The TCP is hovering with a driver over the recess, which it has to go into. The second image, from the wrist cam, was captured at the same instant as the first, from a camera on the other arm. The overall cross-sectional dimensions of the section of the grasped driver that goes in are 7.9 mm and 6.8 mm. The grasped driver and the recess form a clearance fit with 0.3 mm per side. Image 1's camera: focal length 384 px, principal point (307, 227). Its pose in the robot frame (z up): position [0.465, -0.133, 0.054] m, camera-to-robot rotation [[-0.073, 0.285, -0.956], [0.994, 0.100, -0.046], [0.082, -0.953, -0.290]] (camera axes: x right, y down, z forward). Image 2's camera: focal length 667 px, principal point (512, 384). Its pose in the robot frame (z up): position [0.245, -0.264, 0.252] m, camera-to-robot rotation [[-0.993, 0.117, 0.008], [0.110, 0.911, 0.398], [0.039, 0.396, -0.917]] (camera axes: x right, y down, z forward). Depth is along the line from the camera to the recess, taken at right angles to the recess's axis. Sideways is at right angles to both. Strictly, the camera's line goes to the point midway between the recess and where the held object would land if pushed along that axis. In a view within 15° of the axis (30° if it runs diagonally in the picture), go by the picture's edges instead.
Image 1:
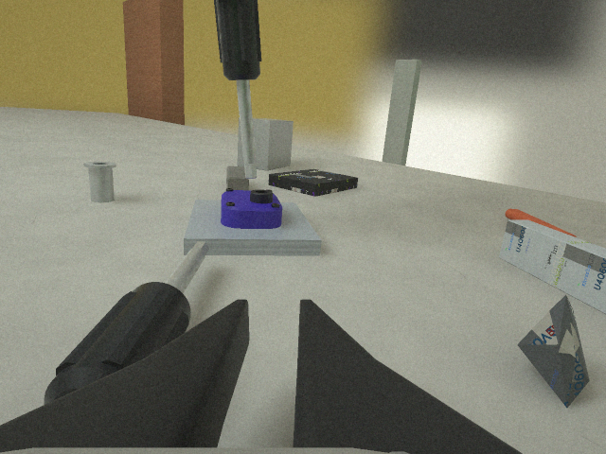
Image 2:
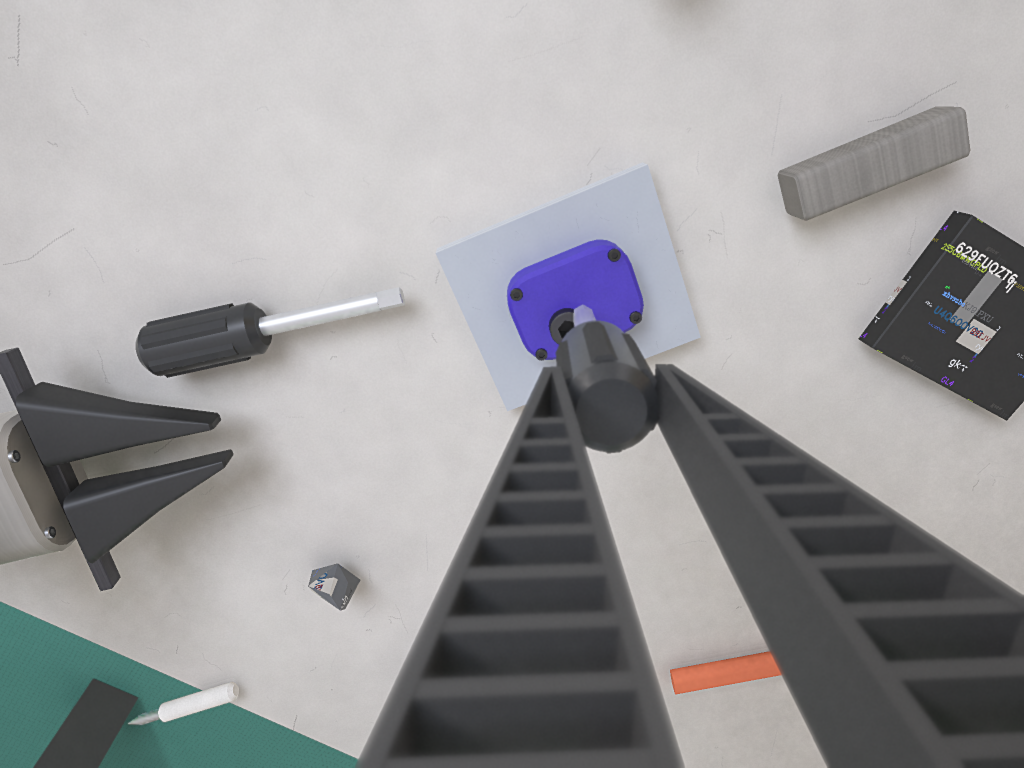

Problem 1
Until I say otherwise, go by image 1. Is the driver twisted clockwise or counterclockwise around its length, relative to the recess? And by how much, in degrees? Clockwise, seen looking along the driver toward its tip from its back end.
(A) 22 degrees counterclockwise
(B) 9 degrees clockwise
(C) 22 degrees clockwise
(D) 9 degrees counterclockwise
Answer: C
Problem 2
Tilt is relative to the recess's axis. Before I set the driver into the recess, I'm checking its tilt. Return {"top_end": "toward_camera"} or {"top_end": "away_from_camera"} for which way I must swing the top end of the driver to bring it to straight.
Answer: {"top_end": "away_from_camera"}
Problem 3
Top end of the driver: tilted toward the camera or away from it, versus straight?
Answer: Toward
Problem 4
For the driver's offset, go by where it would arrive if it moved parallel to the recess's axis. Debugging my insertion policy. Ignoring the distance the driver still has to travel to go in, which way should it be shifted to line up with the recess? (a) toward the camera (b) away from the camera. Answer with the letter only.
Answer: a
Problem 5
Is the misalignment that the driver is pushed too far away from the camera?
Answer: Yes
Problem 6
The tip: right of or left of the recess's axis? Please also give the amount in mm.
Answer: 7 mm left
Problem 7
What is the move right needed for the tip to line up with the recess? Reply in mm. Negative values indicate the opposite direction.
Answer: 7
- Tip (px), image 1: (251, 177)
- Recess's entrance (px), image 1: (261, 191)
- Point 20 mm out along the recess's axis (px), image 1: (263, 160)
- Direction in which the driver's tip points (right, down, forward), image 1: [0.03, 0.94, 0.35]
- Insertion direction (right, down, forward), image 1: [-0.08, 0.95, 0.29]
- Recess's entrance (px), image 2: (568, 330)
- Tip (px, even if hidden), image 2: (582, 314)
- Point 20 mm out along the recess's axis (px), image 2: (574, 347)
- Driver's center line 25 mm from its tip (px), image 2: (586, 328)
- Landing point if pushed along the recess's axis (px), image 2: (580, 308)
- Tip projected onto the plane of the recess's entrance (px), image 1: (250, 189)
